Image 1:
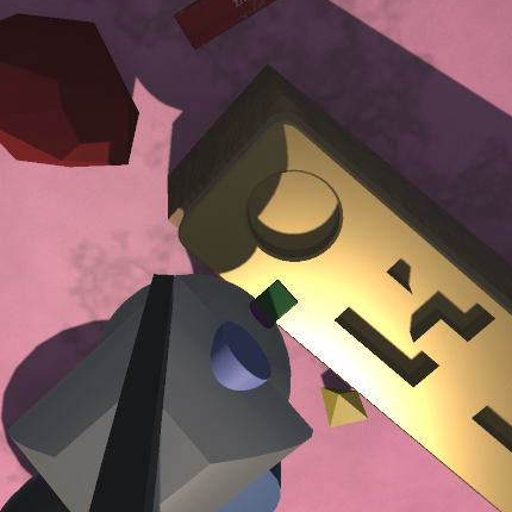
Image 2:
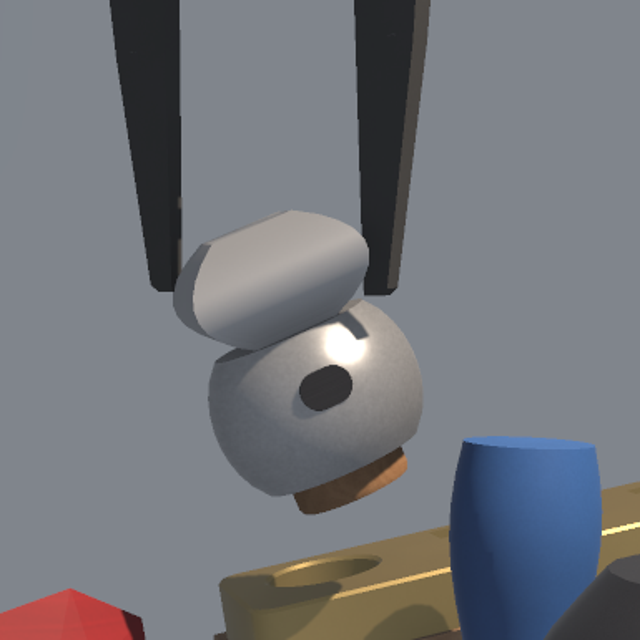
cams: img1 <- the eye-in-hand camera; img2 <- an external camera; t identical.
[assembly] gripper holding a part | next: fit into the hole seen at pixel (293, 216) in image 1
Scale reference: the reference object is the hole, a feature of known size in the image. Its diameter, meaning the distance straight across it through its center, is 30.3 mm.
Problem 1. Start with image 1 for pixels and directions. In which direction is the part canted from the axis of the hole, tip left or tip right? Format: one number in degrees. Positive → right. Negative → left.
9.2
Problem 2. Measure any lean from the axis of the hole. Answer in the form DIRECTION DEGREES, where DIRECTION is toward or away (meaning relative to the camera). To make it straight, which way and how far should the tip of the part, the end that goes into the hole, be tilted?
toward 9.7
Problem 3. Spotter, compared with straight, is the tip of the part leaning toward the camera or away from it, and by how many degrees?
Away from the camera, 9.7°
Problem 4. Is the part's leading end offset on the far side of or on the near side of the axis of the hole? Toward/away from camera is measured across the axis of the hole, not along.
Far side
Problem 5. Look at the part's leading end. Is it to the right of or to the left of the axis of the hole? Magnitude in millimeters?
20.7 mm left
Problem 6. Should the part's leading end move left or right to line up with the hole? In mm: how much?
20.7 mm right
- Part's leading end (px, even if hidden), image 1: [214, 341]
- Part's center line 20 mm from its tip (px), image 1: [197, 366]
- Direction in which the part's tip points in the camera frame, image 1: [0.28, -0.08, 0.96]
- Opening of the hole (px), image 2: [323, 570]
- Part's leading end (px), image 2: [355, 490]
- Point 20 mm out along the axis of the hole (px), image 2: [311, 496]
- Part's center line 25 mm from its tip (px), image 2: [317, 399]
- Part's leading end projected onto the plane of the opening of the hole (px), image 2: [372, 591]
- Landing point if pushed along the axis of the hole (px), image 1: [222, 302]
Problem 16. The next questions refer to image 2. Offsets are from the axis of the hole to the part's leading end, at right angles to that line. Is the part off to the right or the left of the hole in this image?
The right
